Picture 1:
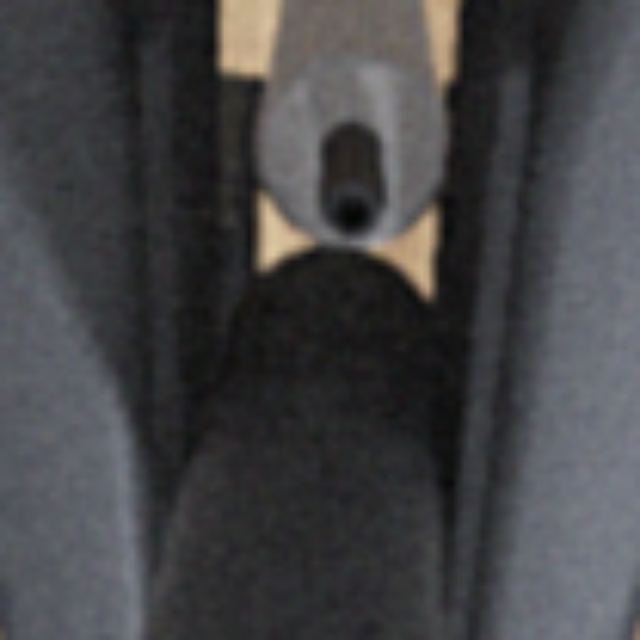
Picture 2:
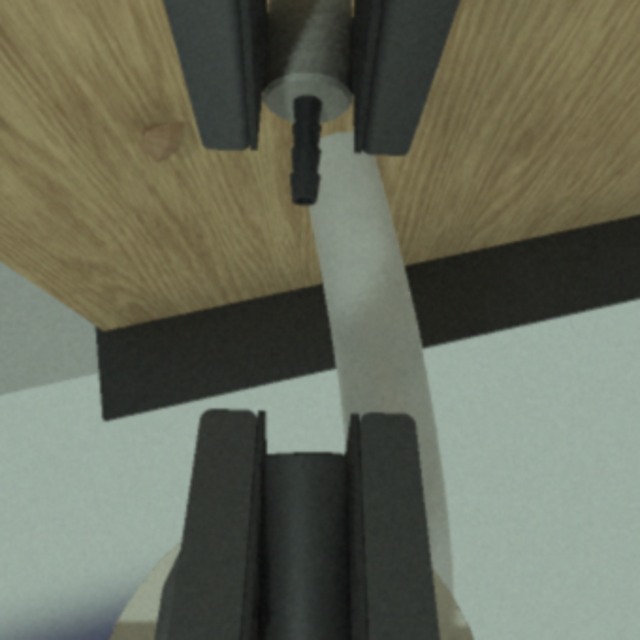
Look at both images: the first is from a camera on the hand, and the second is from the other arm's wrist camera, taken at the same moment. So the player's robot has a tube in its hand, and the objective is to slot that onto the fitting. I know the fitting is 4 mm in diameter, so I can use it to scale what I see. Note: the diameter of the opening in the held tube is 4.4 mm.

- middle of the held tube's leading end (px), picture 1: [334, 346]
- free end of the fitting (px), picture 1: [352, 212]
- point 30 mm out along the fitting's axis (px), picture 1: [352, 387]
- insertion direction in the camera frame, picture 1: [-0.01, -0.48, 0.88]
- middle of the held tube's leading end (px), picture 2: [303, 454]
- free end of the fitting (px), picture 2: [304, 201]
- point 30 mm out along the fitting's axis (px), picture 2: [296, 464]
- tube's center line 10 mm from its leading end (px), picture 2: [304, 563]
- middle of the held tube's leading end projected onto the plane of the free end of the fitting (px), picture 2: [310, 206]
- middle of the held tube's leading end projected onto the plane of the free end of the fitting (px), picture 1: [338, 186]
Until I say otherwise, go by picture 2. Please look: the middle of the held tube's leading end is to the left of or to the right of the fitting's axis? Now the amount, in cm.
0.1 cm right
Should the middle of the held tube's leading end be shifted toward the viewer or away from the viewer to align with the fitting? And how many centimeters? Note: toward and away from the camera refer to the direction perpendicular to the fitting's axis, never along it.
0.1 cm toward
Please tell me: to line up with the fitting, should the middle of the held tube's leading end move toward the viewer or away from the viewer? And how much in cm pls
0.1 cm toward
